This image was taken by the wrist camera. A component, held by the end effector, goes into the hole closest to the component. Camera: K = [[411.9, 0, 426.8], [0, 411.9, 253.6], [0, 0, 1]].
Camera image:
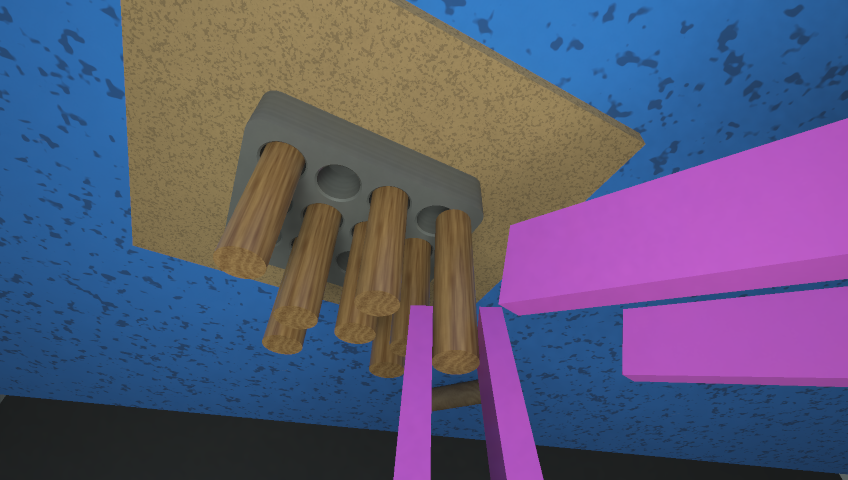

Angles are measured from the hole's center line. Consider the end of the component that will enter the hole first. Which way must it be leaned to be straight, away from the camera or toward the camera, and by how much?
Toward the camera, 3°

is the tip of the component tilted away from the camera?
yes

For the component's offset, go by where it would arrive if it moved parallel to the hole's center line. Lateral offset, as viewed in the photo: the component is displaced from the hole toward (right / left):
Right

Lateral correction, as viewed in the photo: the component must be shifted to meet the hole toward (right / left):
Left
